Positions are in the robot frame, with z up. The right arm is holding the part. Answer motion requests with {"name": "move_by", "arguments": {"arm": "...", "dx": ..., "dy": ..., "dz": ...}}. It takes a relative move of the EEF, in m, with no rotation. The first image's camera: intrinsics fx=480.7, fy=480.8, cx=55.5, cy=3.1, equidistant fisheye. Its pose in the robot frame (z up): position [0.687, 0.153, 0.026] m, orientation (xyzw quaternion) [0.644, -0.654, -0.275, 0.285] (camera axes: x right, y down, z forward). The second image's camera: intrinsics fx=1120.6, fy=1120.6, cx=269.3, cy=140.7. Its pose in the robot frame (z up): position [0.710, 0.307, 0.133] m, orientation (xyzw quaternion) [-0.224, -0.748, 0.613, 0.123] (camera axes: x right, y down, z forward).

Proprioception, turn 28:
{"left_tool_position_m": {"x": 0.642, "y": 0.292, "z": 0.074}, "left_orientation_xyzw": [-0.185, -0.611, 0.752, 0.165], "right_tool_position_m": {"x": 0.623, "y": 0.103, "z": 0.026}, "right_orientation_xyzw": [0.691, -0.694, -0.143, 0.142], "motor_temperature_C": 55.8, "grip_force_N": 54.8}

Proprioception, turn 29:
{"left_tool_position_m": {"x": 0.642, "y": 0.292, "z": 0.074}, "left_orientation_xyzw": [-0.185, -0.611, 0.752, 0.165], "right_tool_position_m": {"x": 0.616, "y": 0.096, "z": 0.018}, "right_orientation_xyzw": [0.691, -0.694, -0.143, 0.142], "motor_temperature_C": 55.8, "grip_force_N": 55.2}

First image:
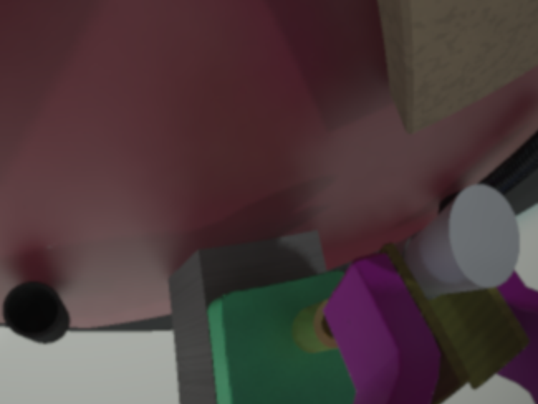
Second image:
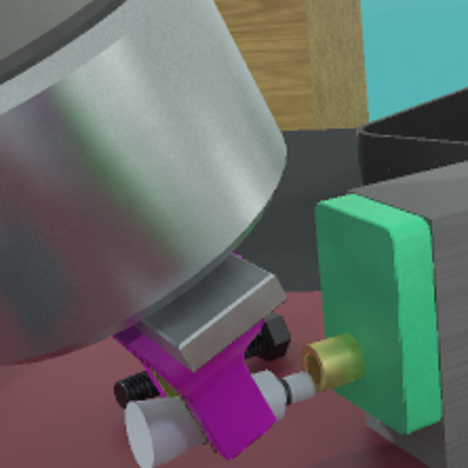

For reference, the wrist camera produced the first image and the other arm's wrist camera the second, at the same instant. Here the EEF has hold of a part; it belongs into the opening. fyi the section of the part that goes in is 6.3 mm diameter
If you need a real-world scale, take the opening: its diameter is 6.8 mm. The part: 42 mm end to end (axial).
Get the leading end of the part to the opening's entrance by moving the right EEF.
{"name": "move_by", "arguments": {"arm": "right", "dx": 0.000, "dy": 0.002, "dz": 0.005}}
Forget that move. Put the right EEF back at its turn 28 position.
{"name": "move_by", "arguments": {"arm": "right", "dx": 0.007, "dy": 0.007, "dz": 0.008}}
